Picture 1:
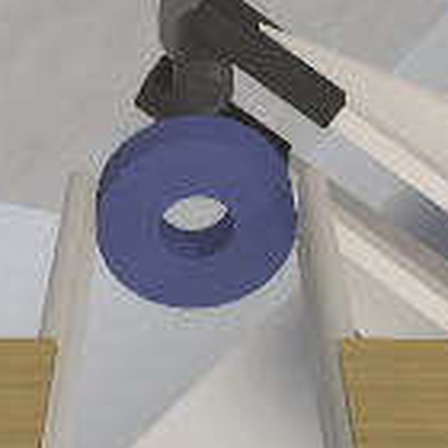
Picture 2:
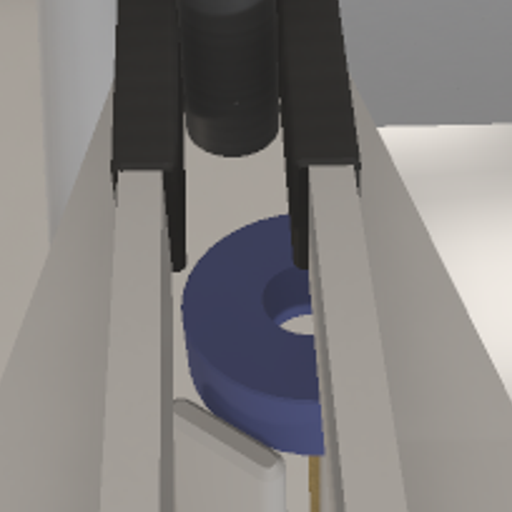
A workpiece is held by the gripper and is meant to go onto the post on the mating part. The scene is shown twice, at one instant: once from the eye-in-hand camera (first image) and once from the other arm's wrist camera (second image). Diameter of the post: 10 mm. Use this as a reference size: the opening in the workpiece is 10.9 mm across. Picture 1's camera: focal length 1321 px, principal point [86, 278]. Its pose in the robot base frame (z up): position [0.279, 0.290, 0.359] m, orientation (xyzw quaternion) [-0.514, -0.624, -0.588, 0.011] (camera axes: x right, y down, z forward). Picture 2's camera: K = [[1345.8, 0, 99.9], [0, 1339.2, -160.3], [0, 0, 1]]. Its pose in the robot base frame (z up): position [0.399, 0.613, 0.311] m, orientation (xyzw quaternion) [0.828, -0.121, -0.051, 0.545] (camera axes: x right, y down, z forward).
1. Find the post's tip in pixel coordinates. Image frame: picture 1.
[203, 93]

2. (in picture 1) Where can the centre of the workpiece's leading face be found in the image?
[193, 199]

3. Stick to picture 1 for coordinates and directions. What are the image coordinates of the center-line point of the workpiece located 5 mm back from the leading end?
[195, 217]

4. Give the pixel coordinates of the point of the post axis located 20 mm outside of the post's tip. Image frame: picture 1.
[204, 144]

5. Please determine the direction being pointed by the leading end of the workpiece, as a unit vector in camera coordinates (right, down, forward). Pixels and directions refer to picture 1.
[0.01, -0.58, 0.81]

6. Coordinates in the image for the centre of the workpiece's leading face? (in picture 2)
[310, 298]

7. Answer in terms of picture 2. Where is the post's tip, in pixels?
[233, 137]

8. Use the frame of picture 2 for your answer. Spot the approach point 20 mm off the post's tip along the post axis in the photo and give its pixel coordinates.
[239, 265]

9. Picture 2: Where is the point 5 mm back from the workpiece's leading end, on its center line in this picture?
[313, 331]

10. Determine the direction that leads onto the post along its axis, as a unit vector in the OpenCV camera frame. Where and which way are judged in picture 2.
[-0.09, -0.85, -0.51]

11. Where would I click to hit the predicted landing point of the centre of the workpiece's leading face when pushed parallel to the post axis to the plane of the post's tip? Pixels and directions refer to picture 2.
[308, 159]

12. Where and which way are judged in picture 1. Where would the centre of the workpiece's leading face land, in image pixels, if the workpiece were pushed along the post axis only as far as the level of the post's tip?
[193, 141]

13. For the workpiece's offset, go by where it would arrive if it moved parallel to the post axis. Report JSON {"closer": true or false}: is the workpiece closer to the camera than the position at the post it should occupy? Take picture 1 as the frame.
{"closer": false}

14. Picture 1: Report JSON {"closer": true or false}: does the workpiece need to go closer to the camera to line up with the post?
{"closer": true}

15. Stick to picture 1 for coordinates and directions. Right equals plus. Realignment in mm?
2 mm

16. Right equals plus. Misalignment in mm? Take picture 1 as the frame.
-2 mm

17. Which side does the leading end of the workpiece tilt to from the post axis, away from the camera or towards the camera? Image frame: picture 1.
Towards

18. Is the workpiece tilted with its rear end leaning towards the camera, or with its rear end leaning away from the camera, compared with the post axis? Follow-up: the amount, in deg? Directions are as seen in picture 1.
Away, 6°

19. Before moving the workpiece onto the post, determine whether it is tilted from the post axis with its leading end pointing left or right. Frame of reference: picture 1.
Left

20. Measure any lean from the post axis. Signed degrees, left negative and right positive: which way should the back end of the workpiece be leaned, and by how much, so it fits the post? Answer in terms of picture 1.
-3°

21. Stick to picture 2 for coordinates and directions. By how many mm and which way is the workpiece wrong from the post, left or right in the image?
8 mm right

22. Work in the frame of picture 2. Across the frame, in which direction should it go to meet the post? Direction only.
left
